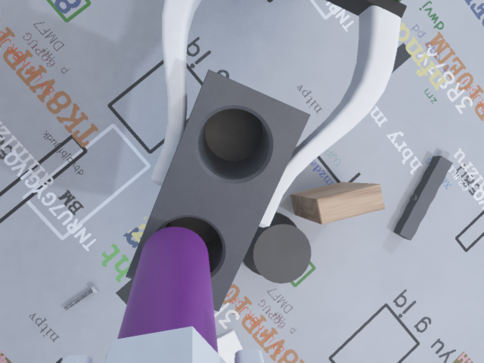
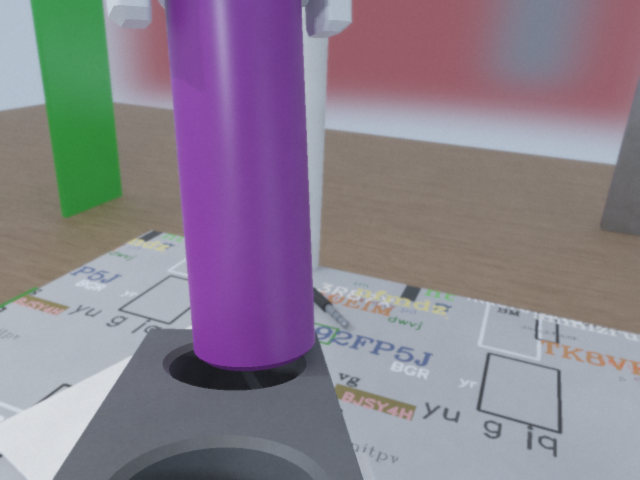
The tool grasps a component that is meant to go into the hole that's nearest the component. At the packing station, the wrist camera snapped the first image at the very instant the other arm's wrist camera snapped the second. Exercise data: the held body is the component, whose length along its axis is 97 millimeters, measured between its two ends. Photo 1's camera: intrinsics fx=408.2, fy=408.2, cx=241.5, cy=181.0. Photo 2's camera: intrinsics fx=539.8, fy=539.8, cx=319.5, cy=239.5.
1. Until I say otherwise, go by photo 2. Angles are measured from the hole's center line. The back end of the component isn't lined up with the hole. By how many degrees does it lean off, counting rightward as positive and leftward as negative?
-6°
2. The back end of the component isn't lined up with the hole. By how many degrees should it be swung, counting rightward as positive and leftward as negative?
+6°
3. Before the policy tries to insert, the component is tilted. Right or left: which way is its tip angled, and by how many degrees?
Right, 6 degrees
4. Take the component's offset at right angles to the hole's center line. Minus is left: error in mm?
4.5 mm
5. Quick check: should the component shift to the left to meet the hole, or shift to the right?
It should shift to the left.
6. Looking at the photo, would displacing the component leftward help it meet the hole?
Yes
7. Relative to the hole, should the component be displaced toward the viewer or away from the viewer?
Toward the viewer
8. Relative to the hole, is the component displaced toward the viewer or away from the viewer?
Away from the viewer
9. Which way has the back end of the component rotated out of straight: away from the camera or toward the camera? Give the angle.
Toward the camera, 2°
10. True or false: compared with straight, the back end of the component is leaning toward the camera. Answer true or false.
true
